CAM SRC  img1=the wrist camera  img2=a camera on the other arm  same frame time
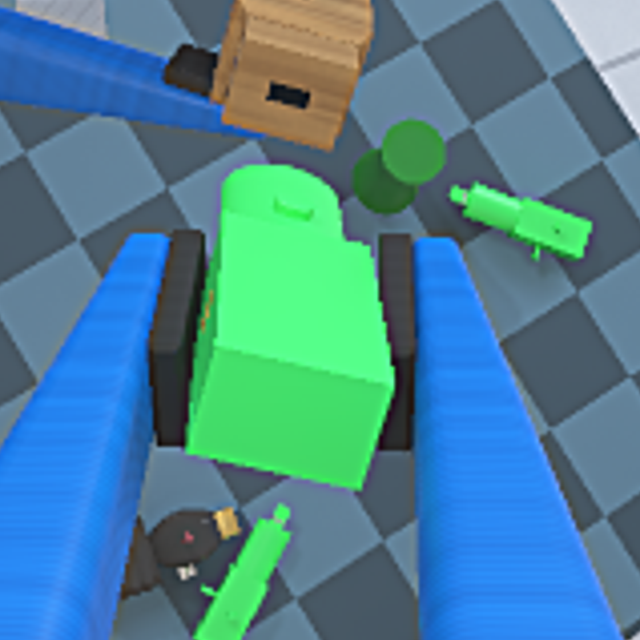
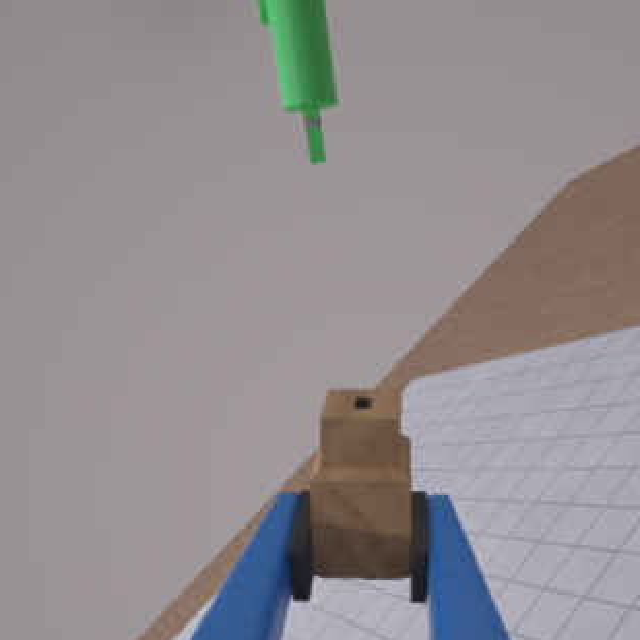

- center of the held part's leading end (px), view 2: (318,163)
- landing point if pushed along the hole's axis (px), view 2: (327,405)
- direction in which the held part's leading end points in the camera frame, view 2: [0.11, 0.90, 0.41]
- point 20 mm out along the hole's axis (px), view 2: (360,248)
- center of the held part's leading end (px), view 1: (279,176)

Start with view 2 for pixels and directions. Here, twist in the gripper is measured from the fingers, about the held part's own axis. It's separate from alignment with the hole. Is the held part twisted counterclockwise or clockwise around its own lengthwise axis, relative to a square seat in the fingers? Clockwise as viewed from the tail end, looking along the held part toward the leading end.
clockwise
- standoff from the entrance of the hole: 29.6 mm
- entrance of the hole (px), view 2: (362,403)
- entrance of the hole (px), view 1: (288,95)

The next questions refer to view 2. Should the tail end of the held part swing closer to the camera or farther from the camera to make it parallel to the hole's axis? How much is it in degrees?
closer, 1°

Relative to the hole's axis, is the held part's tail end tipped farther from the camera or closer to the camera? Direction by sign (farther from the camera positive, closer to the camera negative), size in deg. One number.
+1
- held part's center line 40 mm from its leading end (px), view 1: (288,398)

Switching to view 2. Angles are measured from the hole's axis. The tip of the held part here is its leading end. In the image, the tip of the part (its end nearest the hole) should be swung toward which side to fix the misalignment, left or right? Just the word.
left

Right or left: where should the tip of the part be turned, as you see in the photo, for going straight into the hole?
left

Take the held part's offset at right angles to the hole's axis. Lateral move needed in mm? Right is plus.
4.8 mm

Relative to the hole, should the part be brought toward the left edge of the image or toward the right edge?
It should be brought toward the right edge.

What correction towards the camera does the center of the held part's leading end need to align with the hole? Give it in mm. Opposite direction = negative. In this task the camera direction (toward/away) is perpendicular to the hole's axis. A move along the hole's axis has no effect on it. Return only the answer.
-1.0
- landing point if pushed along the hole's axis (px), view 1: (288,53)
